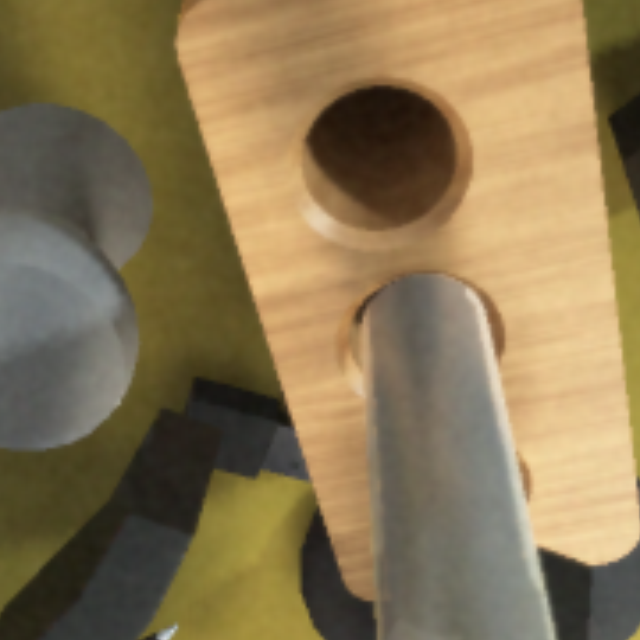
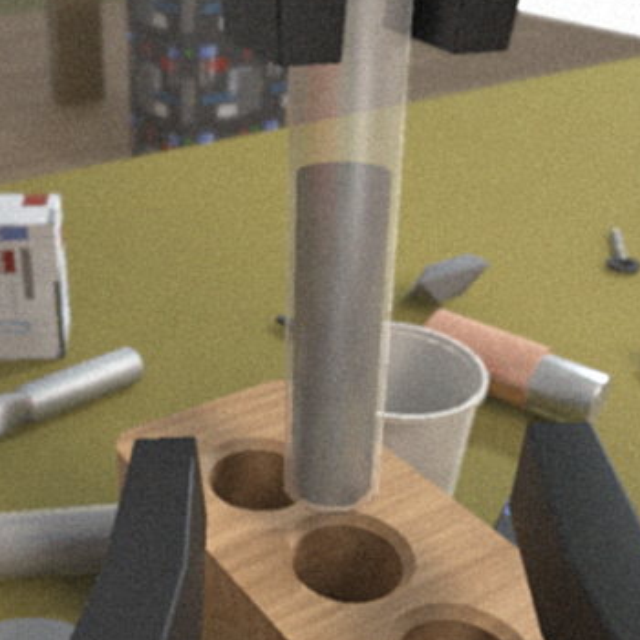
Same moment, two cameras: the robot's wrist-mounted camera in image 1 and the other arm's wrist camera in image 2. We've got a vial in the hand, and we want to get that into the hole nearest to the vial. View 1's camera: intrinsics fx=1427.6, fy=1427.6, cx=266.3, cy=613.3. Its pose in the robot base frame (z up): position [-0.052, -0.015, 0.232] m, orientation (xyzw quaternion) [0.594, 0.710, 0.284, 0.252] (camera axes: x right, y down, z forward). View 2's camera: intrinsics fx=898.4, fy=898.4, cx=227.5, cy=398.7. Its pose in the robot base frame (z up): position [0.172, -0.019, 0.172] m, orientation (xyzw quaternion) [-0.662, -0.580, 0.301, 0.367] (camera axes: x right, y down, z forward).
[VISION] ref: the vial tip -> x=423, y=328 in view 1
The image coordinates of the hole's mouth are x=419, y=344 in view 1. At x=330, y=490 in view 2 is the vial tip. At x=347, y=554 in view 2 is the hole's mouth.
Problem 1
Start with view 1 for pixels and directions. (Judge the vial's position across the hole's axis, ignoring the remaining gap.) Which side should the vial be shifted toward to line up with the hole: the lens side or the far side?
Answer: the far side

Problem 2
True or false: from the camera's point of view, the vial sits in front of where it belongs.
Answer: True

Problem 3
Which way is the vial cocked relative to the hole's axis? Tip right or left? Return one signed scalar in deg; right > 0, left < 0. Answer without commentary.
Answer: -1

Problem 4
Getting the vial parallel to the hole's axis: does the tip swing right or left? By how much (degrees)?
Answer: right, 1 deg

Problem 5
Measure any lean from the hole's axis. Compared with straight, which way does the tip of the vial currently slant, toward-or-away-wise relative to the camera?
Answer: Away from the camera
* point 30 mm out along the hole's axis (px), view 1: x=433, y=478
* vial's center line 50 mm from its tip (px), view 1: x=451, y=541
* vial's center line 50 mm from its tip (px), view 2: x=342, y=218
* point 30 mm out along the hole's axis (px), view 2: x=366, y=416
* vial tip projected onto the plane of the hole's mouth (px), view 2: x=326, y=525
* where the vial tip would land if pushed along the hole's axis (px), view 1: x=419, y=294
